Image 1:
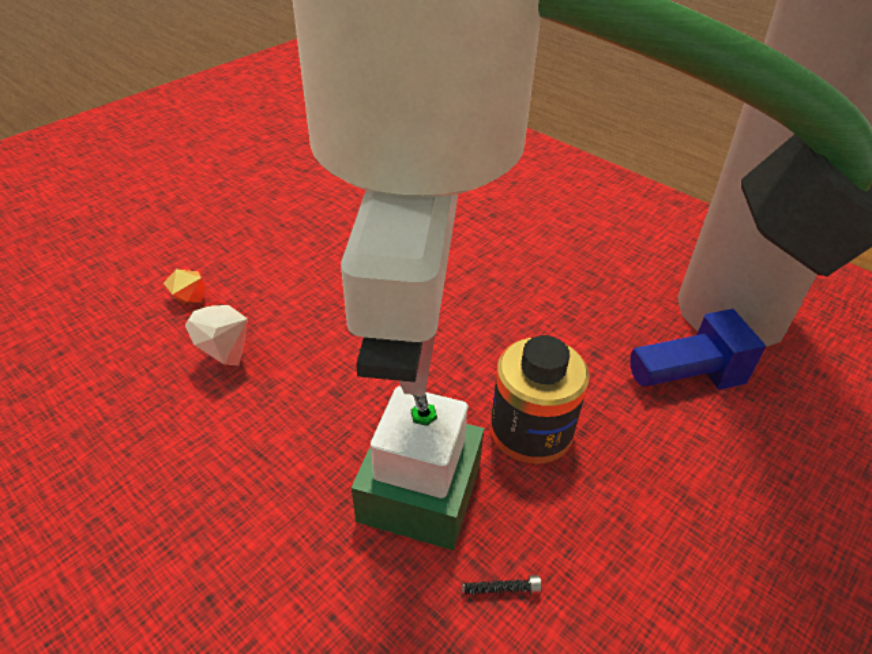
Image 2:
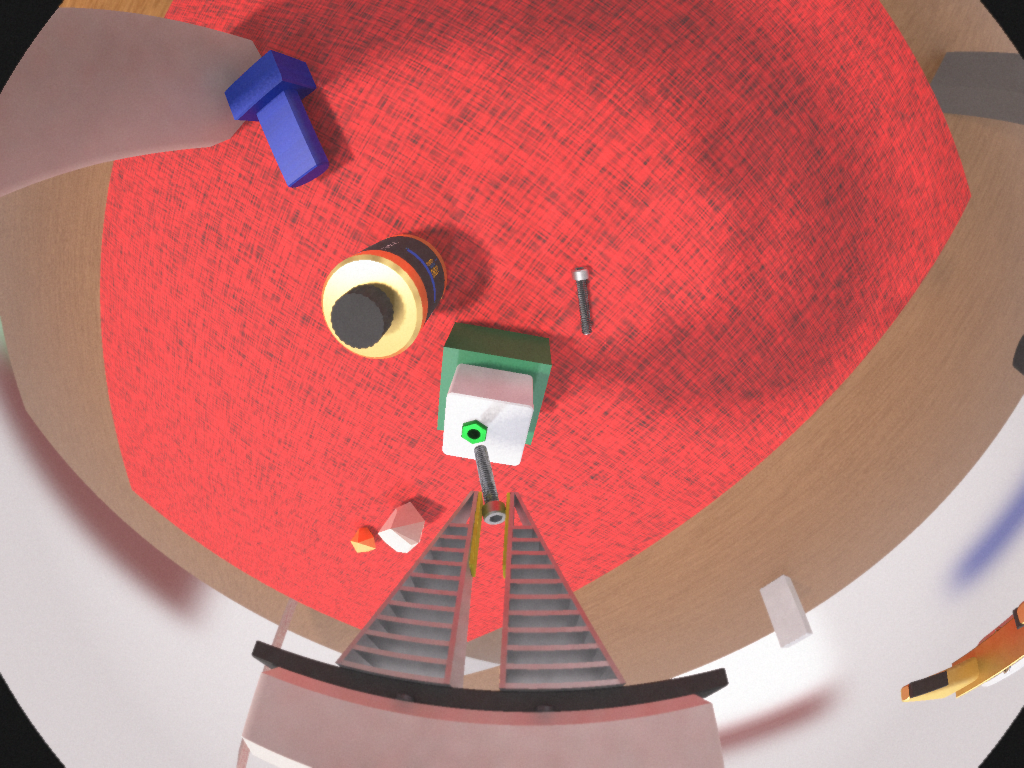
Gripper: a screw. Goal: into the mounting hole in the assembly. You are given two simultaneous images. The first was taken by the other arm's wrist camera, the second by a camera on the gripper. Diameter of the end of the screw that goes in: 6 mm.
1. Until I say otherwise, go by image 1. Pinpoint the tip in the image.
(422,405)
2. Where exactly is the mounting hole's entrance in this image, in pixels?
(423,411)
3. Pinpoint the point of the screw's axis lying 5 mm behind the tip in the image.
(421,400)
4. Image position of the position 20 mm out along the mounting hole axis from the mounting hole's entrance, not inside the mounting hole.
(424,384)
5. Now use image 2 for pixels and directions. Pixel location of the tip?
(480,449)
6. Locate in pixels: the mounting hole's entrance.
(473,434)
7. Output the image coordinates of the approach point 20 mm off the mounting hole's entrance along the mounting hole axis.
(468,464)
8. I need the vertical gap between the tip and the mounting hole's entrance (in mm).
10 mm
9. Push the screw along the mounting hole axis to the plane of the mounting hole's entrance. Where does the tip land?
(482,434)
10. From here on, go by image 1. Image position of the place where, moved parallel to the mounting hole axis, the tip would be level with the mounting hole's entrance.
(422,418)
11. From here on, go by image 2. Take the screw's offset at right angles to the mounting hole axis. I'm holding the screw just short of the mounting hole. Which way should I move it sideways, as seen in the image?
Left.
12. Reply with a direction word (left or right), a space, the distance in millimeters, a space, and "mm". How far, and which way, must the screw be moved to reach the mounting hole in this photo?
left 4 mm
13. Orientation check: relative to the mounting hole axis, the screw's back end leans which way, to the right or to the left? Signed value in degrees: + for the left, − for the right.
-15.1
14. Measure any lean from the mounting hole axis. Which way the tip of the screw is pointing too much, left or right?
It points too much to the left.
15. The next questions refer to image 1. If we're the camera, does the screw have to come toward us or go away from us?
away from us
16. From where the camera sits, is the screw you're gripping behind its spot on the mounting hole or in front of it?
In front
